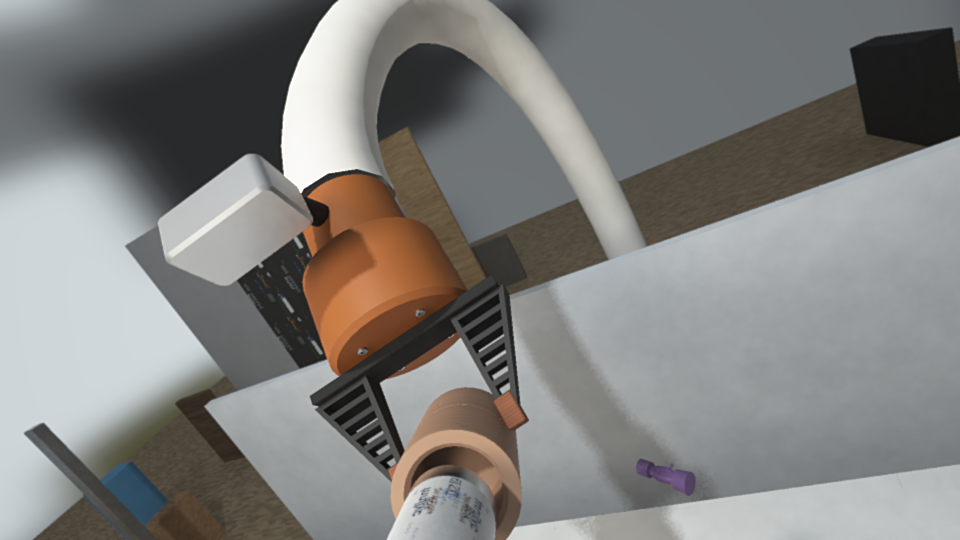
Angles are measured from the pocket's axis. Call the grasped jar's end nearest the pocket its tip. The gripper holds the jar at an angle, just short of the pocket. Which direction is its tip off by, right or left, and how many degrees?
Right, 2 degrees
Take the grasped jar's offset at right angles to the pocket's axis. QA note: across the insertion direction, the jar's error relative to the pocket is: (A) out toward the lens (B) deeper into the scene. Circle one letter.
A
